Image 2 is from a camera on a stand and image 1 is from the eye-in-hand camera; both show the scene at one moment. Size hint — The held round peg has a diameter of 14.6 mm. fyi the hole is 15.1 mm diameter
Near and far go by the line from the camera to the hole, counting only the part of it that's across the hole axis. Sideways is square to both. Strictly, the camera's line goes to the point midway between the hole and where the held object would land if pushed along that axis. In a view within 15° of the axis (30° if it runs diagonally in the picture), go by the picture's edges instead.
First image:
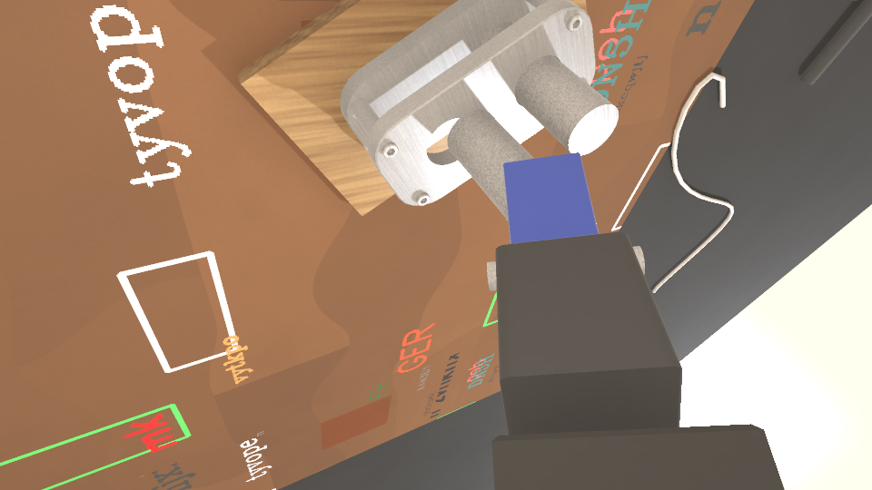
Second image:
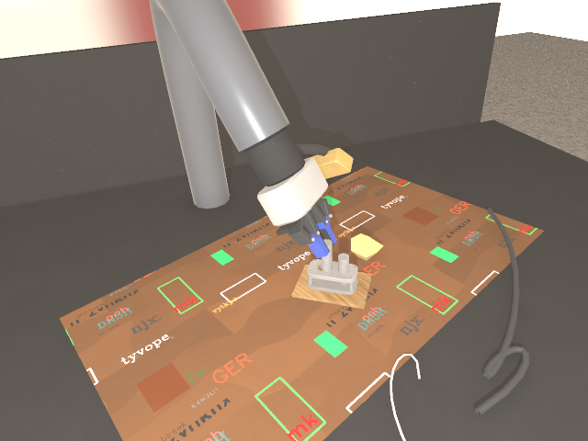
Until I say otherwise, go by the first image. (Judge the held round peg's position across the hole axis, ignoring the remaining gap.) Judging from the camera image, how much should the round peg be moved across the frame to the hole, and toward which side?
5.4 mm toward the left

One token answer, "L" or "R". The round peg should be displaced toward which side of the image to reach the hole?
L
